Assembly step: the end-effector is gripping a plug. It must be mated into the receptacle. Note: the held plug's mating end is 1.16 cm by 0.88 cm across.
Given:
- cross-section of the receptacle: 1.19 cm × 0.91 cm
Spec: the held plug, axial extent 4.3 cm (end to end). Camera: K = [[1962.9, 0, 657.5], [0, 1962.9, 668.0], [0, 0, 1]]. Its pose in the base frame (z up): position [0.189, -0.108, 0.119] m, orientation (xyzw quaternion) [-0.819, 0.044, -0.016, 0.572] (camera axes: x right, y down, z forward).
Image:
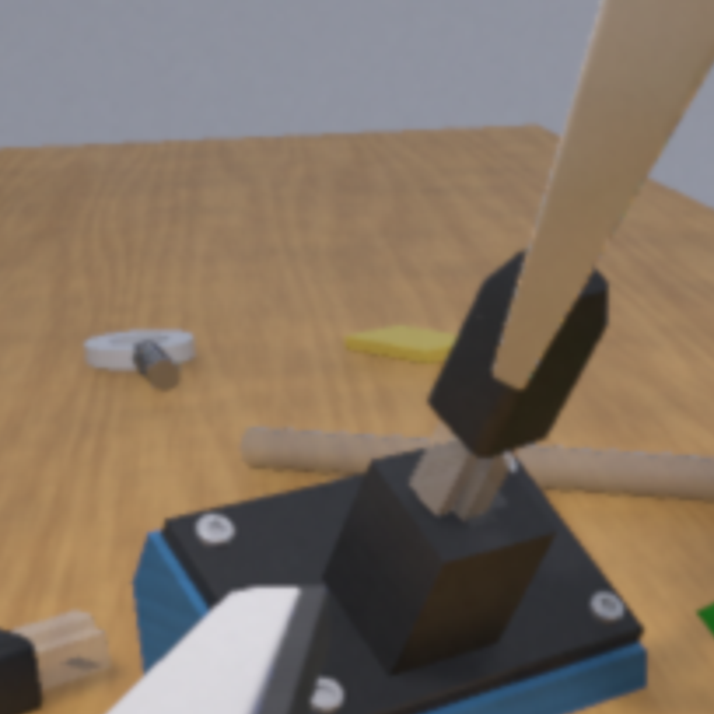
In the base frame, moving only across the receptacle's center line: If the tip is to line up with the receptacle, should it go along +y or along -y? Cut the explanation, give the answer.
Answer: +y
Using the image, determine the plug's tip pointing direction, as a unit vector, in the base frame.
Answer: [-0.40, 0.45, -0.80]
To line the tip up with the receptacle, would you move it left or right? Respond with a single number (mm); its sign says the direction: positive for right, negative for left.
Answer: +2.2
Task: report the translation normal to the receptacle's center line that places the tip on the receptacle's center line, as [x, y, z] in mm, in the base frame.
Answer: [2.5, 1.4, -0.3]
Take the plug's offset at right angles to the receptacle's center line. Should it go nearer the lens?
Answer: No
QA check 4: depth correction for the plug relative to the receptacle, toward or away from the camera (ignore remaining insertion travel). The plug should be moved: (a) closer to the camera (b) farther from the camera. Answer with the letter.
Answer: b
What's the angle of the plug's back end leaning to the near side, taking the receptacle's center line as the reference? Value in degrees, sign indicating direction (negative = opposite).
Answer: -2
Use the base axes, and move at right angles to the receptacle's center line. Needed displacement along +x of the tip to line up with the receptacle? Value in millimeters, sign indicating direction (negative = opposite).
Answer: +2.5
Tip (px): (450, 491)
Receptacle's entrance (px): (465, 496)
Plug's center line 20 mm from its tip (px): (499, 394)
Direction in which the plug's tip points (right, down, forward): [-0.41, 0.62, 0.67]
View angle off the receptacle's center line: 48°
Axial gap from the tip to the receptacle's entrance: 1.2 mm
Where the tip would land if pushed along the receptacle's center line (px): (448, 497)
